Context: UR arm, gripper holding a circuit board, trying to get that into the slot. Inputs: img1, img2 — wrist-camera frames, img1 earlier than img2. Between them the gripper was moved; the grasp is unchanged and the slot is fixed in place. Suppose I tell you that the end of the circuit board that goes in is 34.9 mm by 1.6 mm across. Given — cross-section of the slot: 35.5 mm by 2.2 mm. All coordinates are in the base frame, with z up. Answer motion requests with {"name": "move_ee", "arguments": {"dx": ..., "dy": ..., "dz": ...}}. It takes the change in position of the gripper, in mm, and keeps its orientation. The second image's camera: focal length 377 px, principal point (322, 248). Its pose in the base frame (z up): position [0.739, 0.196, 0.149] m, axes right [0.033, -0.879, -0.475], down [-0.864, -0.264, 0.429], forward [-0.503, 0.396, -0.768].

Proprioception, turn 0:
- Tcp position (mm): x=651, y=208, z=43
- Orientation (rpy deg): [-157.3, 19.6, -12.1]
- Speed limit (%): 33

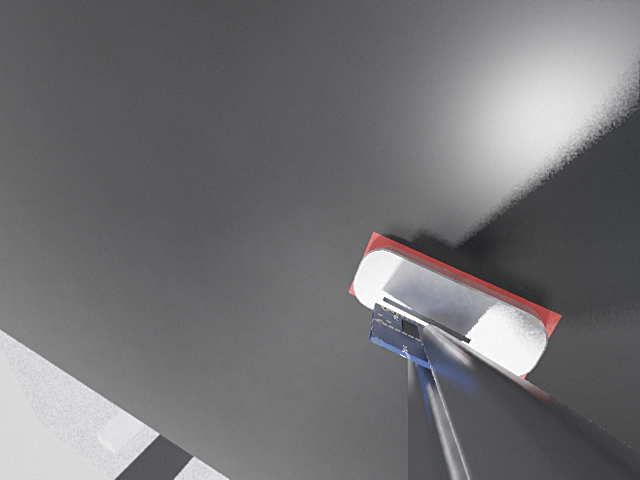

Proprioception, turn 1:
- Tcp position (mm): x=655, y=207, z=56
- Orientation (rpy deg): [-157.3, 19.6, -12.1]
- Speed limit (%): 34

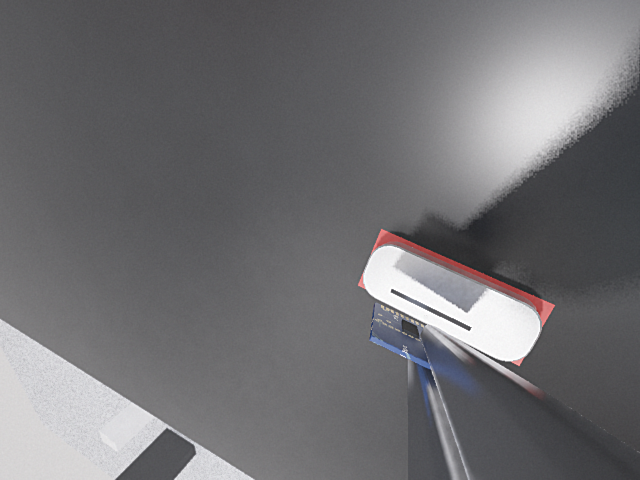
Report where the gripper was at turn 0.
x=651, y=208, z=43
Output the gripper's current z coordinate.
56 mm
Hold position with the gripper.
{"name": "move_ee", "arguments": {"dx": 0, "dy": 0, "dz": 0}}
